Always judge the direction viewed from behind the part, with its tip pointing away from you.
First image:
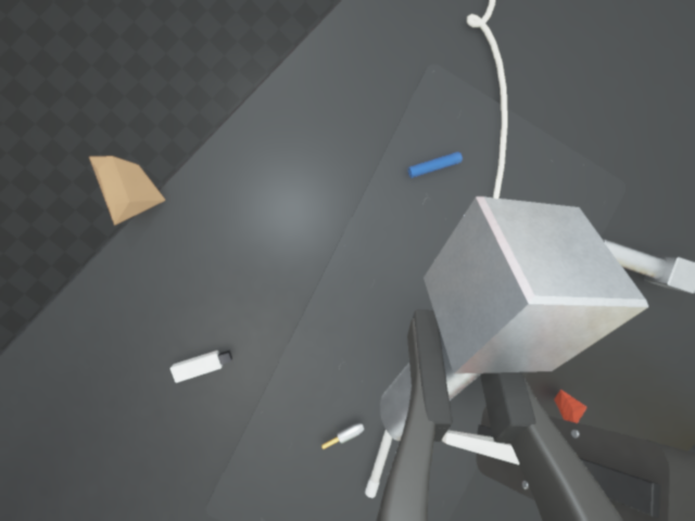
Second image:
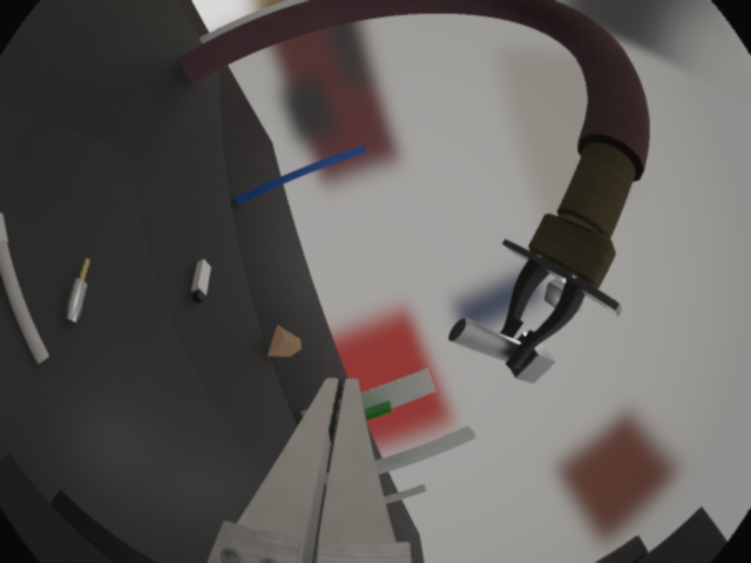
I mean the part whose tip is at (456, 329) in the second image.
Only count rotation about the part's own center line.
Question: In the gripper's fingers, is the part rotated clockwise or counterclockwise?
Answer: counterclockwise
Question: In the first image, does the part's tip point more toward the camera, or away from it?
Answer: away
